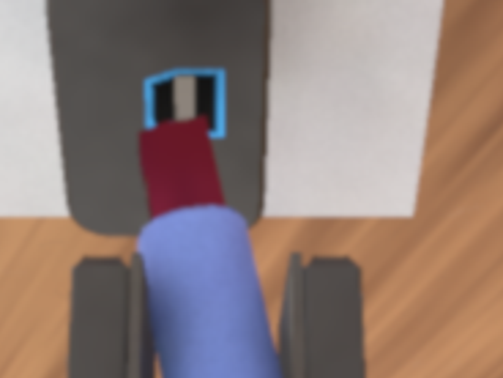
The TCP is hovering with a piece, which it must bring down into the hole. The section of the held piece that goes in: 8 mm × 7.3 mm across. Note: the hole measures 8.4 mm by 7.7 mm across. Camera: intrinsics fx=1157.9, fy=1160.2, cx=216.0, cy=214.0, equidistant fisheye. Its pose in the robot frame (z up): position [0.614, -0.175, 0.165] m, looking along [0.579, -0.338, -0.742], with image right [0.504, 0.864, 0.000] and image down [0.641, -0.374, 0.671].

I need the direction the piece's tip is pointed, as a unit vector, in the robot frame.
[-0.36, -0.01, -0.93]
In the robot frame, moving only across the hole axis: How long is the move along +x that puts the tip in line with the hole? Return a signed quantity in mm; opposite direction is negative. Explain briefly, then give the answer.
Move right ≈ 1.3 mm, along [0.55, 0.84, 0.00]
Move to the far side ≈ 2.2 mm, along [0.84, -0.55, 0.00]
x: 1.3 × 0.55 + 2.2 × 0.84 = 2.6 mm
=> +2.6
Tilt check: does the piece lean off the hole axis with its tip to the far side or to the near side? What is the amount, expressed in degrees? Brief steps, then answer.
If it were straight, the piece would be seen about 39° from end-on
It's seen about 57° from end-on
Its rear end leans 57 - 39 = 18° to the far side, so its tip points to the near side
=> Near side, 18°
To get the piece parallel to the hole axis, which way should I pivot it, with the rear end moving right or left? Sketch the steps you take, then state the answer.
Tip at [171, 140]
20 mm back along its center line: [205, 305]
If it were straight, that would be at [165, 271]
The difference has a component of 42.5 px right
At about 10.25 px/mm, that's 42.5 / 10.25 = 4.1 mm
Its rear end leans asin(4.1 / 20) = 12° that way, so its tip points left
=> Left
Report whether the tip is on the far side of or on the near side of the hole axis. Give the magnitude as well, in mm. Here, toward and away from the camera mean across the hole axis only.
Near side, 2.2 mm
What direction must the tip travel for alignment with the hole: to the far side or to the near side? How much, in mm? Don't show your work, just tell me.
Far side, 2.2 mm
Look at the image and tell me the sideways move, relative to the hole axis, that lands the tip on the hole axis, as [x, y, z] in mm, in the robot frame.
[2.6, -0.1, 0.0]
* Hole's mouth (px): [184, 103]
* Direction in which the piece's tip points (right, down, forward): [-0.19, -0.85, 0.49]
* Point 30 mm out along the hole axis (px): [178, 290]
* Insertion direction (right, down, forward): [0.00, -0.67, 0.74]
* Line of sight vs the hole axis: 37°
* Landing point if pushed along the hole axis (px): [173, 88]
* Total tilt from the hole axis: 21°
